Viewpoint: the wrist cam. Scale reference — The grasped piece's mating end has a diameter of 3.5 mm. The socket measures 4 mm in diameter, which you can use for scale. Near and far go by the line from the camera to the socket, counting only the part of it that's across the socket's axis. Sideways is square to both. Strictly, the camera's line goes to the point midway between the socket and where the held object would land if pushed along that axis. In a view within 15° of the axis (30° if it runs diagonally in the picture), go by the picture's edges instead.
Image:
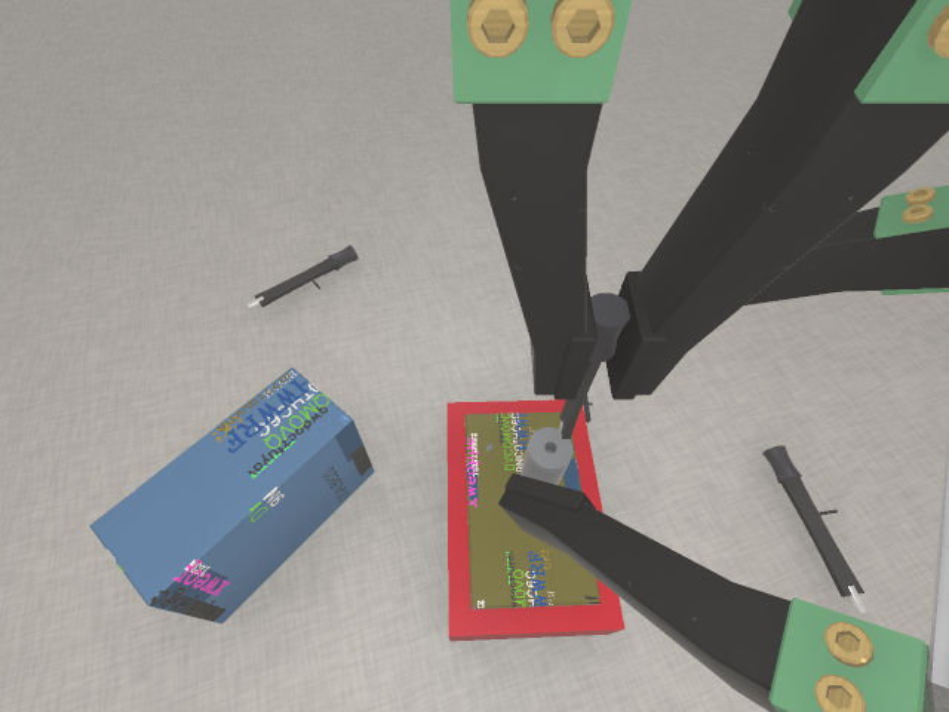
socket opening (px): (550, 447)
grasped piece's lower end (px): (562, 435)
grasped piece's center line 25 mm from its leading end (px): (575, 398)
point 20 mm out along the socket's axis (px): (561, 419)
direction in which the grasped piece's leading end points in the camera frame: [0.00, 0.55, 0.83]
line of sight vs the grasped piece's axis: 26°
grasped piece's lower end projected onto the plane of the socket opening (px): (561, 437)
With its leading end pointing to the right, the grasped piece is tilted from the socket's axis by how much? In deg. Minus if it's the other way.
1
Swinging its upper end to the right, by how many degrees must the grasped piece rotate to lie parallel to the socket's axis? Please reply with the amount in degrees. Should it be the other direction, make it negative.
1
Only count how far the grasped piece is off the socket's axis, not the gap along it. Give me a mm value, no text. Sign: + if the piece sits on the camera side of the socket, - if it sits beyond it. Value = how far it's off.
-5.0
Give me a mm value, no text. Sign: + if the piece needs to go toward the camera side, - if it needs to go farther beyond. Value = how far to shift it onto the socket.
5.0
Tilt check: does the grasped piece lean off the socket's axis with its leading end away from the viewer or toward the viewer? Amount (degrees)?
1° away
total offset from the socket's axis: 5.3 mm
